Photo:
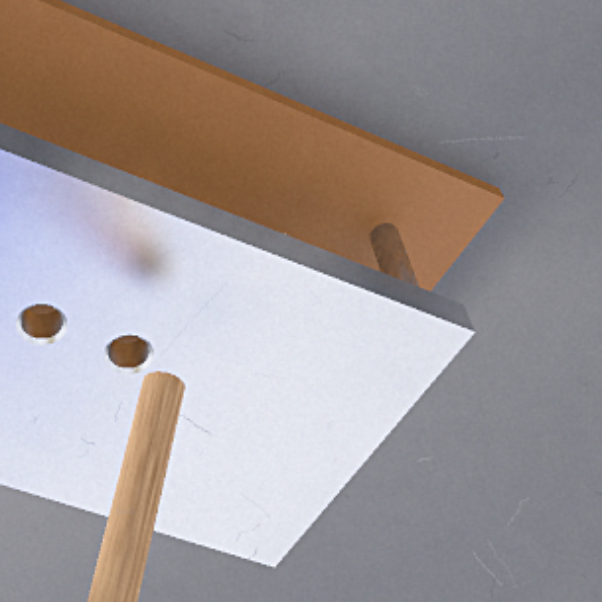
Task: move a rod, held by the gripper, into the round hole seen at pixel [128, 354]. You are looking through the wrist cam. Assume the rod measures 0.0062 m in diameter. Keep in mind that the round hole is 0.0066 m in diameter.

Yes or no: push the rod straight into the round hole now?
No. Swing the rod's tail end 15° right and 13° toward the camera, pivoting on its tip. Move the rod 4.8 mm left and 6.1 mm away from the camera. Then guide it straight in.
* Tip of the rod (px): (163, 384)
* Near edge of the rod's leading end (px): (161, 371)
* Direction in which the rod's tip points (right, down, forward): [0.23, -0.81, 0.53]
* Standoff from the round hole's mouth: 14.7 mm
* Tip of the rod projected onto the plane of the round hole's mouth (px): (157, 321)
